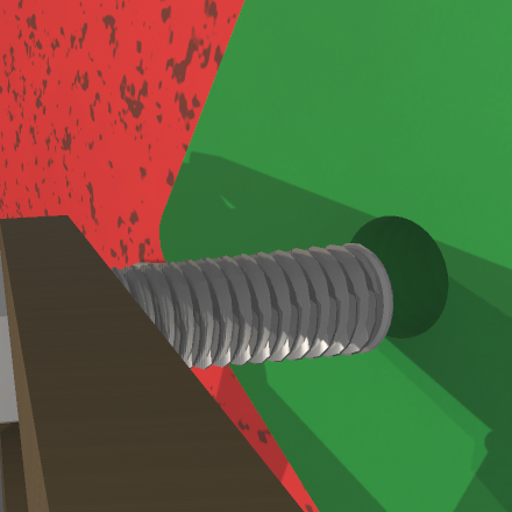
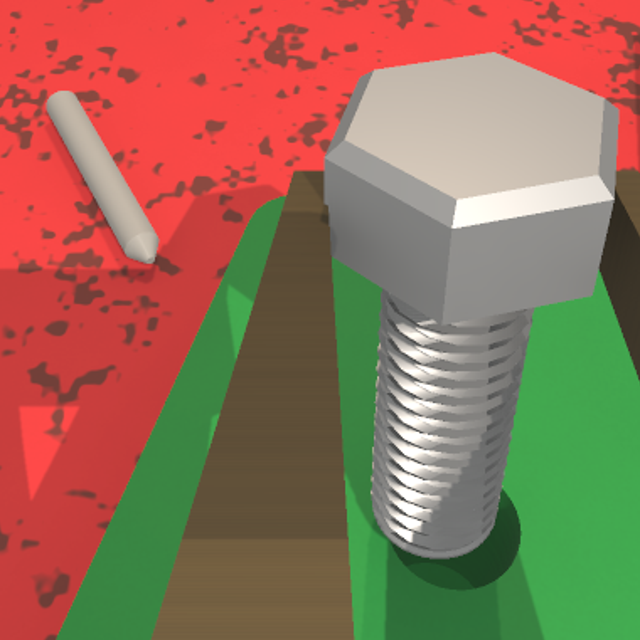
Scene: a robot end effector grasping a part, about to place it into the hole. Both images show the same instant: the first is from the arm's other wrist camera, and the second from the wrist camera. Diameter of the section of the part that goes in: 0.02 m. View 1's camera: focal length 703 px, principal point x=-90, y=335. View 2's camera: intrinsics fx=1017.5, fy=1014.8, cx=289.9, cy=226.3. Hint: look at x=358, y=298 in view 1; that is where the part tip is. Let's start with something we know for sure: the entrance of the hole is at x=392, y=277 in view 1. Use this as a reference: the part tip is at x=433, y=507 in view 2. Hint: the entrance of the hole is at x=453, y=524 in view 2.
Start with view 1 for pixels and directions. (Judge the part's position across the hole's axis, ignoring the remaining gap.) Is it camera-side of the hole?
No.
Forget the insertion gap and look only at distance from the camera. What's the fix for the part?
Move it toward the camera.
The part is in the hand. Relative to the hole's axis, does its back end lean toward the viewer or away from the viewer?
away
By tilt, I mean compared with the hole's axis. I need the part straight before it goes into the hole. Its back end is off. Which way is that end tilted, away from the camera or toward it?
Away from the camera.
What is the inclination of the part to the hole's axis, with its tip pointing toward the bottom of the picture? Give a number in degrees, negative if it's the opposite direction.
+6
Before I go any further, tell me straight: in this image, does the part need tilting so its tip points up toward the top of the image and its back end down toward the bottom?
Yes
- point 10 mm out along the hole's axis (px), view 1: x=340, y=287
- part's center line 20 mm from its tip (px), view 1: x=244, y=309
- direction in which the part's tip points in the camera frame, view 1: [1.00, -0.10, -0.01]
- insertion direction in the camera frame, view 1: [0.97, -0.19, 0.14]
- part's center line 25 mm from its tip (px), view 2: x=445, y=401
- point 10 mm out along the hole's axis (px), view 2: x=460, y=495
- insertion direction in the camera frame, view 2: [0.01, 0.66, 0.75]
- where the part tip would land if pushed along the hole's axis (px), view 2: x=430, y=521
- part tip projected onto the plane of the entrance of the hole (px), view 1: x=382, y=293
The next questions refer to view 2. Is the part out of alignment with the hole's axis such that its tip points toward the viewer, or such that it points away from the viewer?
toward
